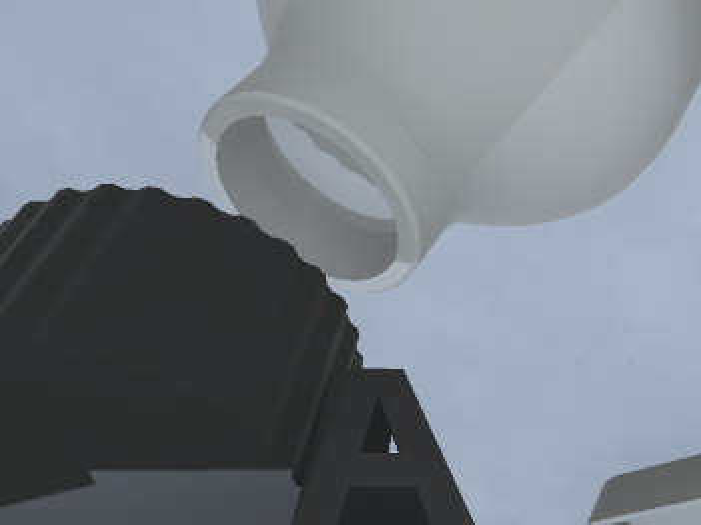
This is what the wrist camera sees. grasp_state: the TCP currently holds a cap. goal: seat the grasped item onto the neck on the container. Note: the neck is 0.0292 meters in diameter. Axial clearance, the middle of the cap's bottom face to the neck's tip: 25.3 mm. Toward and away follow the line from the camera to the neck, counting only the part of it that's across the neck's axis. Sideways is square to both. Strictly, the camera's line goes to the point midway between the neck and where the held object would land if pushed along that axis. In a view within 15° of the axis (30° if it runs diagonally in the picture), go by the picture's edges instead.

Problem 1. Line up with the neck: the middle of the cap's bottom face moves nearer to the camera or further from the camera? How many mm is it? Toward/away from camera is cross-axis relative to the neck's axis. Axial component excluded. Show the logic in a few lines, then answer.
Leading end at (182,336), neck at (307,204)
Gap along the axis ≈ 25.3 mm
Pushed straight on, it lands at (319,187)
Its miss has a component of 21.3 px nearer to the camera
Scale that way ≈ 5.15 px/mm
Offset = 21.3 / 5.15 = 4.1 mm
=> further, 4.1 mm
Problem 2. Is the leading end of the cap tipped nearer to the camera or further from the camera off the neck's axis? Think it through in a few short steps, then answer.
If it were straight, the cap would be seen about 64° from end-on
It's seen about 48° from end-on
Its tail end leans 64 - 48 = 16° nearer to the camera, so its leading end points further from the camera
=> further
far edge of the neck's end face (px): (263,251)
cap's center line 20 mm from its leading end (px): (96,498)
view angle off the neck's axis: 53°
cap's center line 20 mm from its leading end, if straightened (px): (32,498)
